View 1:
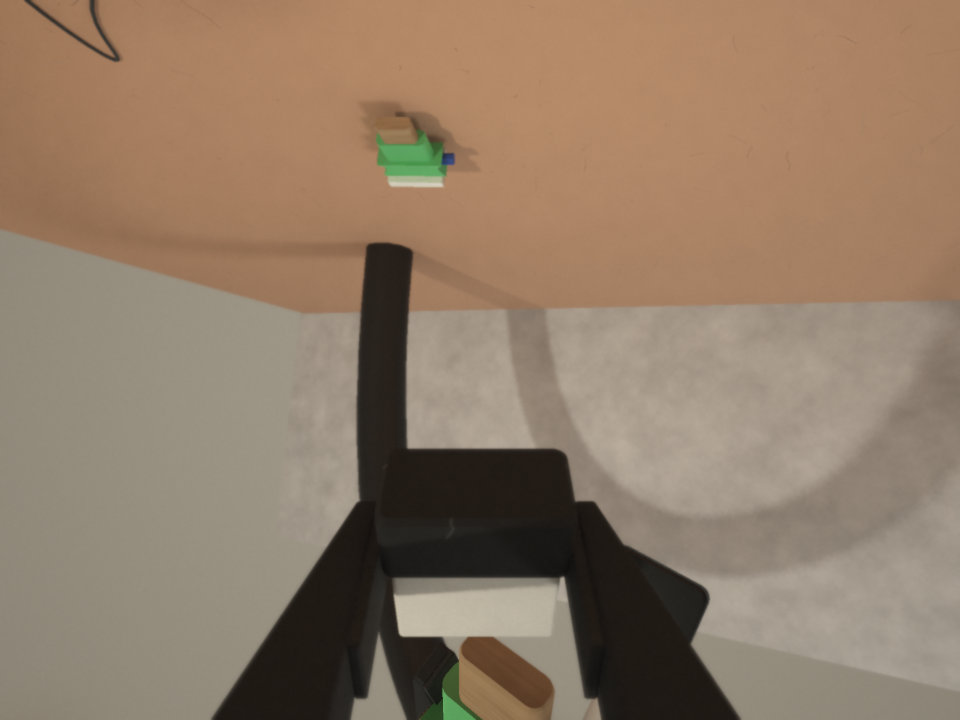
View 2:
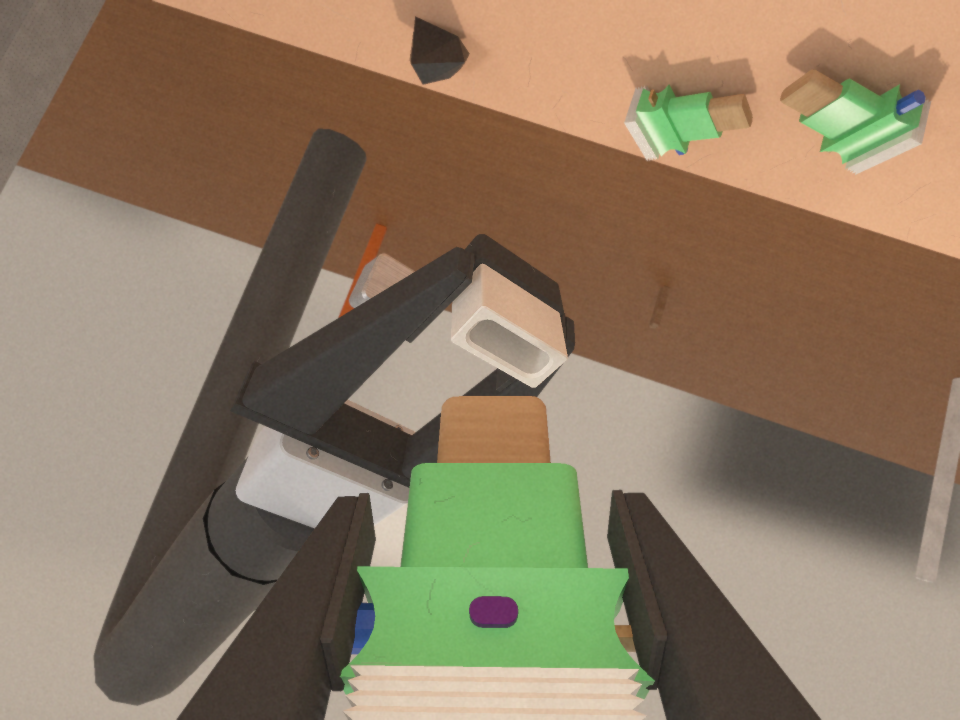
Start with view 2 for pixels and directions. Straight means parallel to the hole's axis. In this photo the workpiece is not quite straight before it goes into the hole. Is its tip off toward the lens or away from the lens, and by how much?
Toward the lens, 3°

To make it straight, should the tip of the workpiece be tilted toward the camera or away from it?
The tip should be tilted 3° away from the camera.

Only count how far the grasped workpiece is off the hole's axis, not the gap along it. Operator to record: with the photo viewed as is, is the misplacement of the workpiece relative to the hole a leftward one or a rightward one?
Leftward

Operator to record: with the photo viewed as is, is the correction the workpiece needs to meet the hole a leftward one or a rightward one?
Rightward

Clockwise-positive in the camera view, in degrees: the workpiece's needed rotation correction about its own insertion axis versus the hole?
39°

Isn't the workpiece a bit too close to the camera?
Yes

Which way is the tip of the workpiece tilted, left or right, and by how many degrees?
Right, 2 degrees

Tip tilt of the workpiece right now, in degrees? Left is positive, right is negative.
-2°
